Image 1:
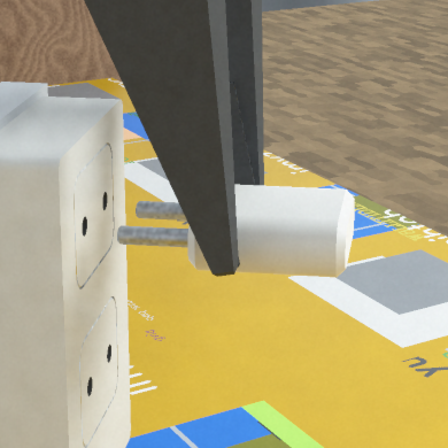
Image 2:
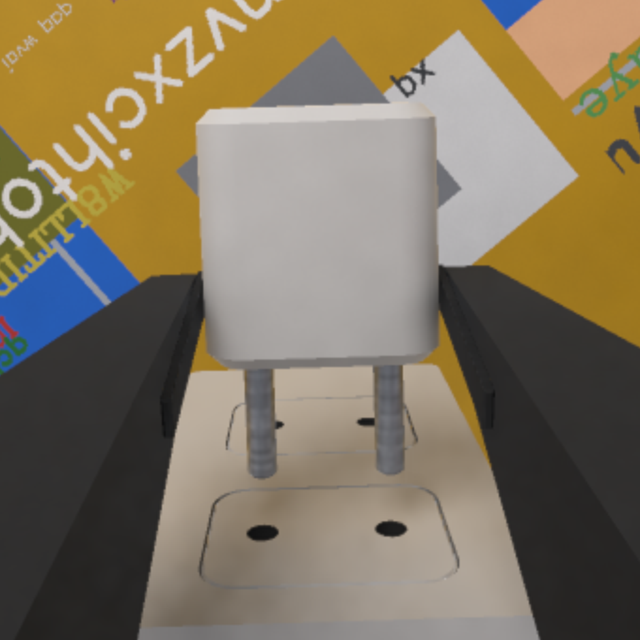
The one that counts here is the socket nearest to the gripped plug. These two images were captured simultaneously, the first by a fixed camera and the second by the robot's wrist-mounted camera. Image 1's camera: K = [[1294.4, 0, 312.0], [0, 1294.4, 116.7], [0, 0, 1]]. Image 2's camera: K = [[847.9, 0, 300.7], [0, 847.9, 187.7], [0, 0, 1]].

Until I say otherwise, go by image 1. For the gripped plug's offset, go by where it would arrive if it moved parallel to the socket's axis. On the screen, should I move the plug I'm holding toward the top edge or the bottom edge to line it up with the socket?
top

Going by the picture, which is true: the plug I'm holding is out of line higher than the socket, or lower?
lower

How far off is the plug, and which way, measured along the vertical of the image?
1.7 mm toward the bottom
